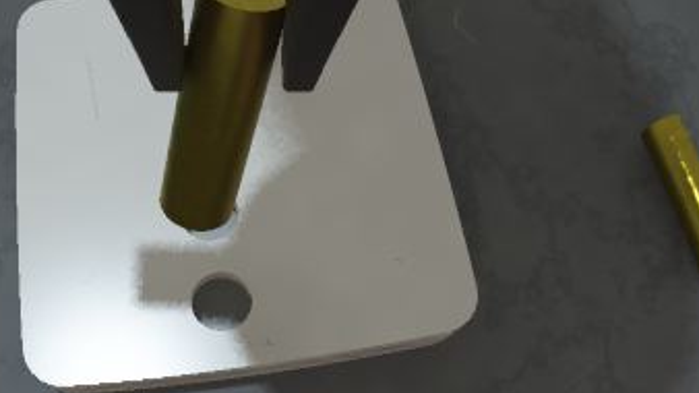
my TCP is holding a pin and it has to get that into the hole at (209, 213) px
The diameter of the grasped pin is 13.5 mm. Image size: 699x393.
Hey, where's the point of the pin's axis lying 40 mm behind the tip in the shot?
(236, 24)
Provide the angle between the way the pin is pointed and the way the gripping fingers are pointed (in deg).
23°
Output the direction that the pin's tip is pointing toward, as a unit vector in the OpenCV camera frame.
[-0.18, 0.78, 0.60]
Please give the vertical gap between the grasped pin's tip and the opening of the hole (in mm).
39.7 mm
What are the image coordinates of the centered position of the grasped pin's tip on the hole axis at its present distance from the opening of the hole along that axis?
(203, 141)
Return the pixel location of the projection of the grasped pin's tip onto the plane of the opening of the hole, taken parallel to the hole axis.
(204, 263)
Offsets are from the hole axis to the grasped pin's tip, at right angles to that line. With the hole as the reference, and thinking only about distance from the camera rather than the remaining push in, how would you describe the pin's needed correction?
Further from the camera
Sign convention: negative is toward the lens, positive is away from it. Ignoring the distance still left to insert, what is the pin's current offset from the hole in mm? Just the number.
-12.1
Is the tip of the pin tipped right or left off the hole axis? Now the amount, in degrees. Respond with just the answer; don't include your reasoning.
left, 13°
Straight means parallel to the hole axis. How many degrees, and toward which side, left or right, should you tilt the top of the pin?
13 degrees, left
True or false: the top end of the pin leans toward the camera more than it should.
False
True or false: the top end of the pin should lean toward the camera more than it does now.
True
